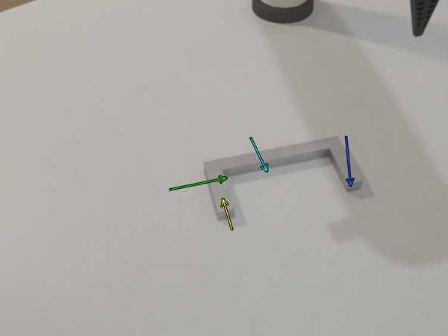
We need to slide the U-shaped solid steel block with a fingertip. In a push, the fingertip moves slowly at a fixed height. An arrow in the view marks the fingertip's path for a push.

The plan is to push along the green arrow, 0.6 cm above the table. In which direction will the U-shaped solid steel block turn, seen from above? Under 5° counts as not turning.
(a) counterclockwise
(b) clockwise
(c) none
c
